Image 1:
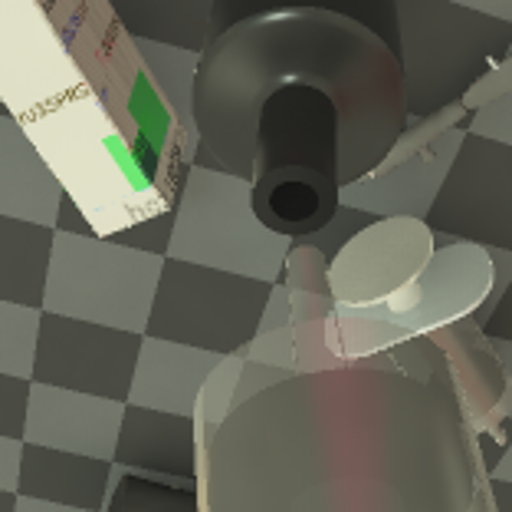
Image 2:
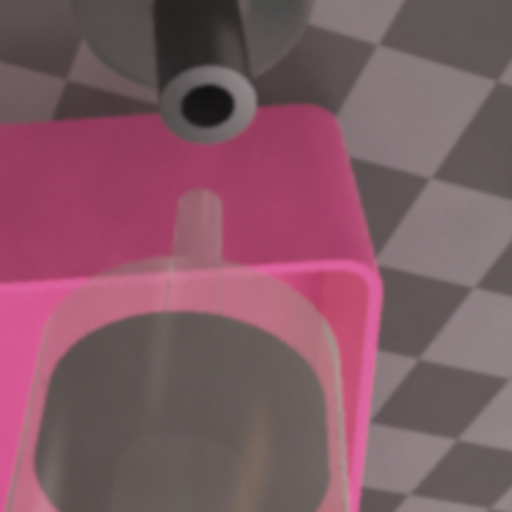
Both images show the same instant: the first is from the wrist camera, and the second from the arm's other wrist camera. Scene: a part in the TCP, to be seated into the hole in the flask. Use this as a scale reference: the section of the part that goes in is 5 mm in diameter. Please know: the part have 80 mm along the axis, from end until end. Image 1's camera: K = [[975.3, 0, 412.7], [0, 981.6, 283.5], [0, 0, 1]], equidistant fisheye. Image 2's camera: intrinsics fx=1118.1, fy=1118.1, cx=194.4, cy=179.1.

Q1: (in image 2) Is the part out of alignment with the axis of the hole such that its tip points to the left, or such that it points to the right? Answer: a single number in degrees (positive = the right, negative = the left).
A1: 6
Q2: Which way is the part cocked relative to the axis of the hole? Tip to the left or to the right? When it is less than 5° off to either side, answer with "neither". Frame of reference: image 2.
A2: Right
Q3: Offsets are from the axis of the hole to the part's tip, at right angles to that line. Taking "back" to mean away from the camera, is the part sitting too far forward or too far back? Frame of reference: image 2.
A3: too far back
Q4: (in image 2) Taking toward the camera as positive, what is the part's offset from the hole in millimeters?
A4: -1.7 mm
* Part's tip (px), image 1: (305, 260)
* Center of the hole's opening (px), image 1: (294, 201)
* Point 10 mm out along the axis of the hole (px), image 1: (291, 257)
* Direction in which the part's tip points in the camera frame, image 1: [-0.18, -0.68, 0.71]
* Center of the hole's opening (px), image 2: (207, 106)
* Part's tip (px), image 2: (200, 205)
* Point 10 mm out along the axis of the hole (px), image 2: (215, 170)
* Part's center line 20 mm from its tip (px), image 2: (188, 365)
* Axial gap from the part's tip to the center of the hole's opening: 12.8 mm
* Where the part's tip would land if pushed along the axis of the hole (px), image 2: (191, 121)
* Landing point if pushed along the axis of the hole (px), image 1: (307, 187)
